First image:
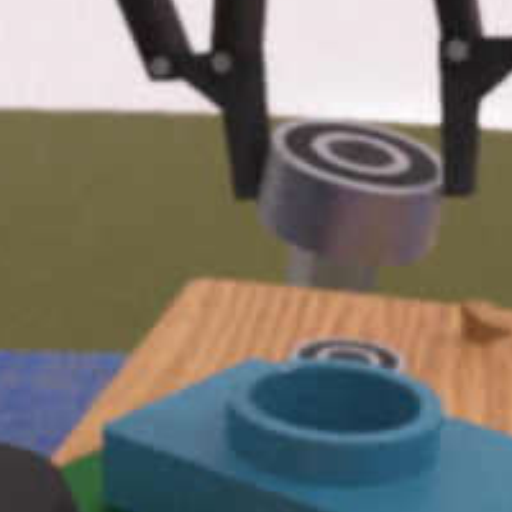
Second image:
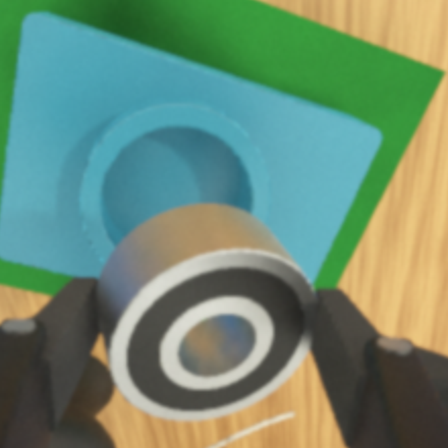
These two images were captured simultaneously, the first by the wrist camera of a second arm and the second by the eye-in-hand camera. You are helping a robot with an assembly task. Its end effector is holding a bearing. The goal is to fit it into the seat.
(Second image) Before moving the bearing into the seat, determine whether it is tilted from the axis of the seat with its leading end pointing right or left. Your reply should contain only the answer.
Left
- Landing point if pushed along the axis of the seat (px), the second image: (176, 221)
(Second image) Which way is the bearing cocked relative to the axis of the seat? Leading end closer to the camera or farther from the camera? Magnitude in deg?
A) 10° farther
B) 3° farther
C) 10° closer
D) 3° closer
C
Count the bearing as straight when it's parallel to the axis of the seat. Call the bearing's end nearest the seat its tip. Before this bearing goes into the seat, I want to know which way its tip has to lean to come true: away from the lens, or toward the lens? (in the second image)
Away from the lens
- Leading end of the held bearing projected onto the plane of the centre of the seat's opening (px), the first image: (331, 402)
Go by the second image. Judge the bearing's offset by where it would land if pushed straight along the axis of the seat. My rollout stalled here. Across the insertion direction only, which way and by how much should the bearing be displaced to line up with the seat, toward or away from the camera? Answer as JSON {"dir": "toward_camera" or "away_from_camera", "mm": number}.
{"dir": "toward_camera", "mm": 4}
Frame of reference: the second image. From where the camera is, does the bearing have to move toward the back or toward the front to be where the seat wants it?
front
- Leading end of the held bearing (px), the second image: (192, 294)
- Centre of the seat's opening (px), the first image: (335, 397)
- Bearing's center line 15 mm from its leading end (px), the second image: (213, 339)
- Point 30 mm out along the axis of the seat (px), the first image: (345, 278)
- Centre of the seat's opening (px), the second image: (176, 208)
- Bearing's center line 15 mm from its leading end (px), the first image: (359, 162)
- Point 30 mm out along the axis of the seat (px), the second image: (186, 250)
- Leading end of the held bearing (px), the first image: (345, 222)
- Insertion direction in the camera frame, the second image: [-0.08, -0.55, 0.83]
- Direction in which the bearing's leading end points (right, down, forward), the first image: [-0.16, 0.82, 0.55]
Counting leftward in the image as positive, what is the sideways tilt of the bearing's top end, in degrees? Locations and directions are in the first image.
-8°
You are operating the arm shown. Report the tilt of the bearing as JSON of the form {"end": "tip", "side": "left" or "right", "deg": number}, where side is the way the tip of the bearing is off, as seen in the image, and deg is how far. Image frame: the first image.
{"end": "tip", "side": "left", "deg": 8}
